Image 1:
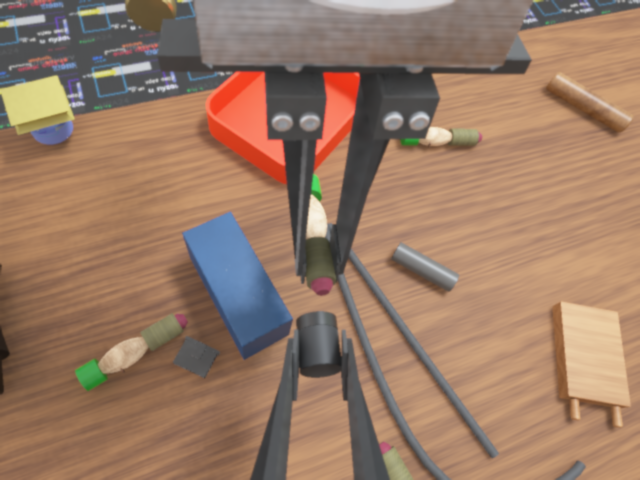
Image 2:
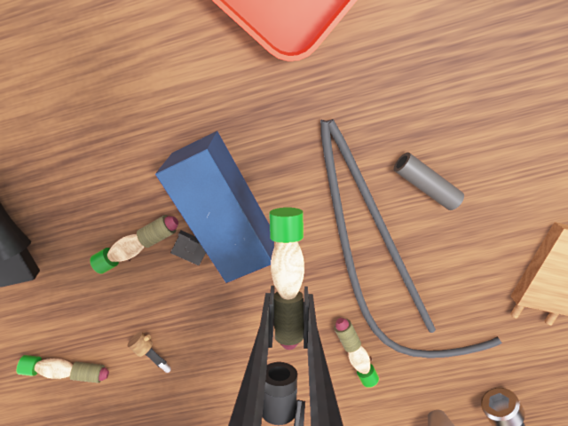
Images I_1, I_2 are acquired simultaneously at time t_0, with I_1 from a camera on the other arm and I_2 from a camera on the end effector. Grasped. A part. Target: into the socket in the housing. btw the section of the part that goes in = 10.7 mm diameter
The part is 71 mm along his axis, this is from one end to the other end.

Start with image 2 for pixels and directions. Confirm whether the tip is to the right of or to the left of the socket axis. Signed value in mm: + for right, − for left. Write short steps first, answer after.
Tip at (289, 346), socket at (279, 373)
Gap along the axis ≈ 14.9 mm
Pushed straight in, it lands at (288, 370)
Its miss has a component of 9.5 px right
Scale that way ≈ 1.95 px/mm
Offset = 9.5 / 1.95 = 4.9 mm
Final answer: 4.9

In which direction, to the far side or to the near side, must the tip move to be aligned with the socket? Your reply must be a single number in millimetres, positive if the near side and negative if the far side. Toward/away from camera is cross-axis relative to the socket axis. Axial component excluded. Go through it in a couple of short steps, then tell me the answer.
Image 2: tip at (289, 346), socket at (279, 373)
Image 1: tip at (323, 292), socket at (316, 319)
Let g be the gap along the axis, d the offset away from image 2's camera, and s the offset to the right in image 2
s ≈ 4.9 mm
In image 2 it looks 12.9 mm out along the axis: 0.78 g + 0.62 d - 0.01 s = 12.9
In image 1 it looks 12.5 mm out along the axis: 0.92 g - 0.4 d - 0.05 s = 12.5
Solving: g = 14.8 mm, d = 2.2 mm
Final answer: 2.2

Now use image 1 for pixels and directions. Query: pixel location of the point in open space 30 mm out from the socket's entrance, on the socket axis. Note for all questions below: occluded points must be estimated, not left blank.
(310, 263)

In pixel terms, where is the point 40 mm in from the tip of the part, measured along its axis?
(312, 225)

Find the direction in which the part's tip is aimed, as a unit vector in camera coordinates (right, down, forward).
[0.14, 0.82, -0.55]

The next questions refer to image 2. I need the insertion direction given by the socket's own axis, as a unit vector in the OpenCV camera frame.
[-0.02, 0.96, 0.30]

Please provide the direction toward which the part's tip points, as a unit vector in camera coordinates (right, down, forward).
[0.02, 0.96, 0.29]

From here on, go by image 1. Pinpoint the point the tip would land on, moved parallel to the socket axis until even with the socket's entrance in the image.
(326, 321)
